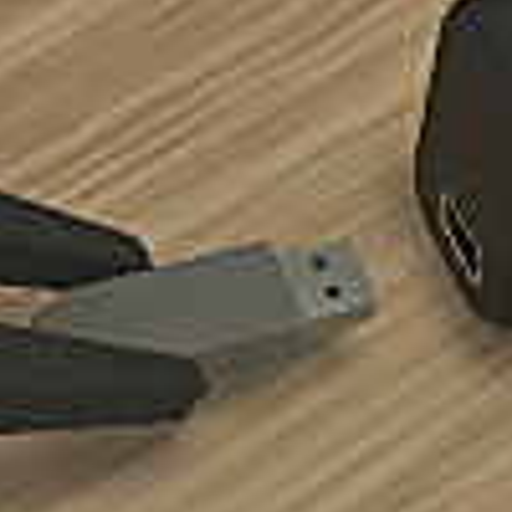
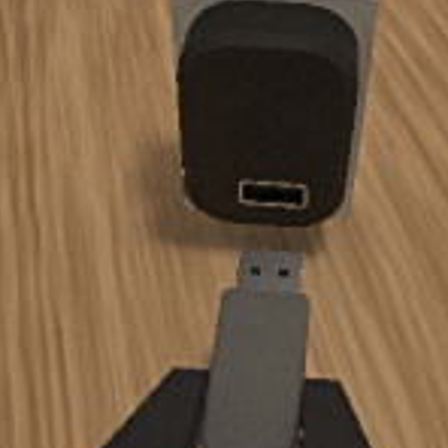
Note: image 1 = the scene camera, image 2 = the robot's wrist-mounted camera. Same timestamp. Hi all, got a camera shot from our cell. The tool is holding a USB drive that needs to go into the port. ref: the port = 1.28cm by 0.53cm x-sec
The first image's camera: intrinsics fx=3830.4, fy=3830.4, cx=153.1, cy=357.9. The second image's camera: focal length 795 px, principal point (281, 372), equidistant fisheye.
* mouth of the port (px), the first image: (460, 237)
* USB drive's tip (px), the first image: (361, 277)
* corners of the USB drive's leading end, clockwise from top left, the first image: (347, 236), (378, 300), (375, 319), (344, 255)
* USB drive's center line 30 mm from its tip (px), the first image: (166, 328)
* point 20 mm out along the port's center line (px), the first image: (333, 271)
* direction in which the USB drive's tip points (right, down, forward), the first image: [0.94, -0.24, 0.25]
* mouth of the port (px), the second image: (273, 194)
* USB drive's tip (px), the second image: (272, 257)
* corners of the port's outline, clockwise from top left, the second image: (242, 182), (304, 187), (303, 205), (242, 201)
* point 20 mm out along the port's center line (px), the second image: (264, 266)
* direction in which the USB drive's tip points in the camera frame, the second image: [0.08, -0.83, 0.55]
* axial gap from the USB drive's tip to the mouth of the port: 15.9 mm
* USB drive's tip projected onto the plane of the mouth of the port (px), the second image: (278, 201)
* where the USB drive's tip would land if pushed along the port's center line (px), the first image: (462, 251)

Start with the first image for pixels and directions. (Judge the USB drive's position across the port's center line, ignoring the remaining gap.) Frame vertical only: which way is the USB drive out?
Toward the bottom

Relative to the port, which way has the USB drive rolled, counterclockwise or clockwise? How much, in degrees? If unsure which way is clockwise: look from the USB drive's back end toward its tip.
0 degrees

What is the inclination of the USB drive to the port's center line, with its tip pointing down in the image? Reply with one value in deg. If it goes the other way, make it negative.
0

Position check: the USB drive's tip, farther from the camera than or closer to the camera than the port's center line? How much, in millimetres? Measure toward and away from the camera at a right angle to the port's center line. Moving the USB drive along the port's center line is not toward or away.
farther, 1.0 mm

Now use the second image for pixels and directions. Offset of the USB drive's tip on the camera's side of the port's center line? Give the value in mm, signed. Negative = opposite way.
-1.8

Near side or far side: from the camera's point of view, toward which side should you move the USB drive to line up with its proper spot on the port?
Near side
